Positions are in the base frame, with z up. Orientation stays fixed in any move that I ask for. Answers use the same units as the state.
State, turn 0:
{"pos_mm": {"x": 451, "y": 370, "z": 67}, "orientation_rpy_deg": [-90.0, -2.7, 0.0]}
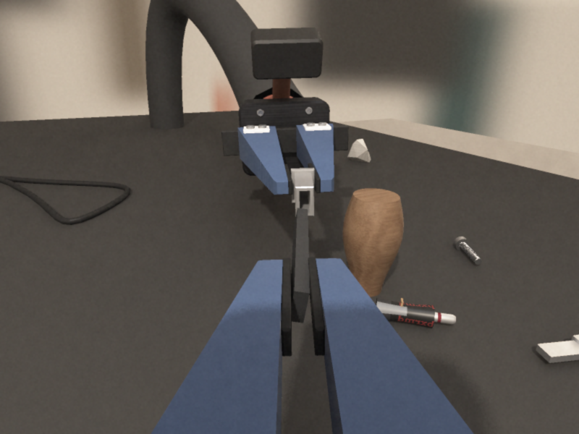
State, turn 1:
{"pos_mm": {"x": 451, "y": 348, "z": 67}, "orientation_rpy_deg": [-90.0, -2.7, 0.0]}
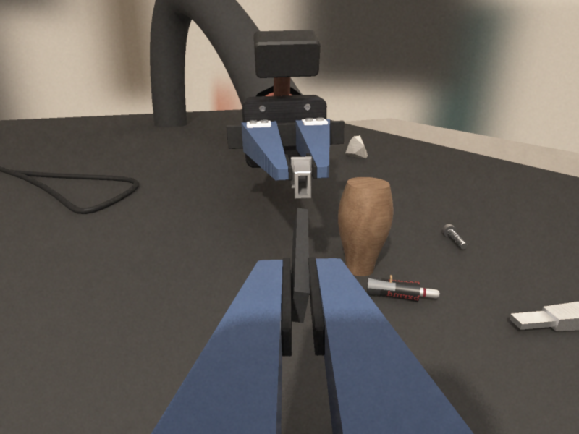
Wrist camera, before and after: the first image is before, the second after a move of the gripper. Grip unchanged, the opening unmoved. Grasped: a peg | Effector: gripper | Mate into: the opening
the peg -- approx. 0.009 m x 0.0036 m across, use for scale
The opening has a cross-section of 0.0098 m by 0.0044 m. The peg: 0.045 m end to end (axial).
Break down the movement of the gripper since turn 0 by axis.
{"x": 0, "y": -22, "z": 0}

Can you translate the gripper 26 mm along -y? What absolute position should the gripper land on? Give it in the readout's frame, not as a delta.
{"x": 451, "y": 322, "z": 67}

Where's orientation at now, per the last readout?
[-90.0, -2.7, 0.0]
